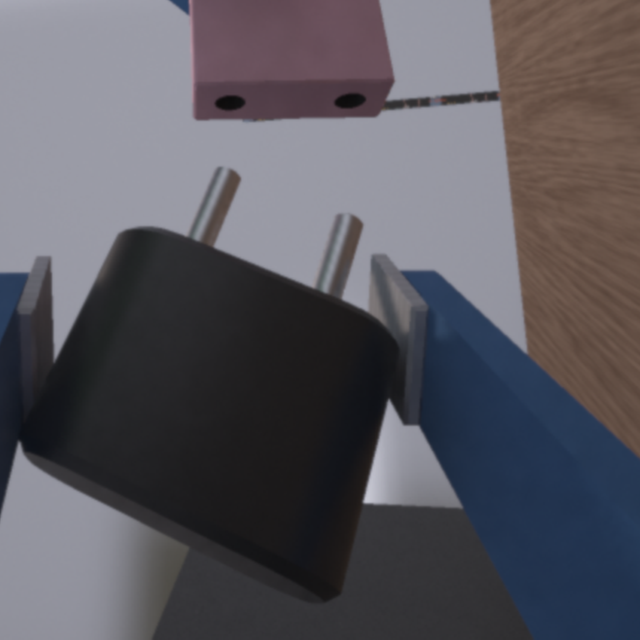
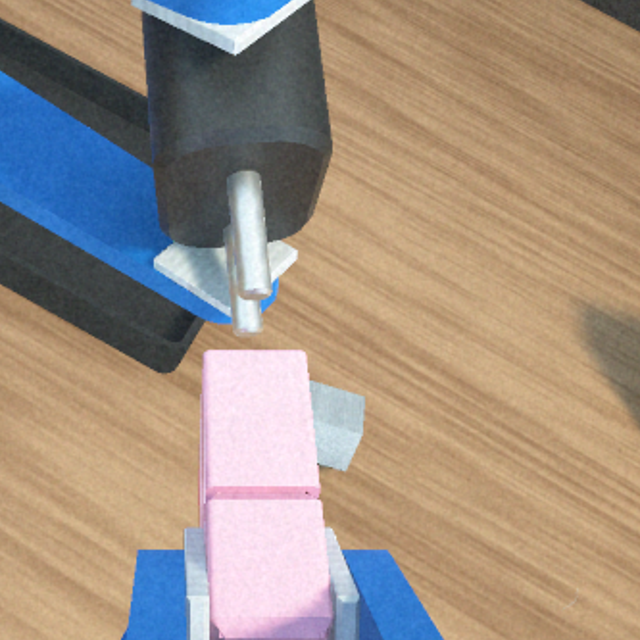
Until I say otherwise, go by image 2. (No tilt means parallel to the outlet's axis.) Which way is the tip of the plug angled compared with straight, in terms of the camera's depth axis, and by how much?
Away from the camera, 24°
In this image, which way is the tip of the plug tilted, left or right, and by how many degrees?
Right, 2 degrees
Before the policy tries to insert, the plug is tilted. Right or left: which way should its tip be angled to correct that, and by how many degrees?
Left, 2 degrees
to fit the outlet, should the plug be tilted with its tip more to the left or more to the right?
left
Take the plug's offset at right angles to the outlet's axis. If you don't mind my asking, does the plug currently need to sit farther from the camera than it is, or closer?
farther
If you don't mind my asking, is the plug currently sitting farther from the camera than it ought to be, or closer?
closer
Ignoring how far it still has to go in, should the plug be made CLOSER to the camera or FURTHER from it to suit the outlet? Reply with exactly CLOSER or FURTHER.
FURTHER
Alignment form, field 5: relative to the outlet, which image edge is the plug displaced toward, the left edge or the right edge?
Right edge
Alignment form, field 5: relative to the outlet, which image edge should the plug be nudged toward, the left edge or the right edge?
Left edge
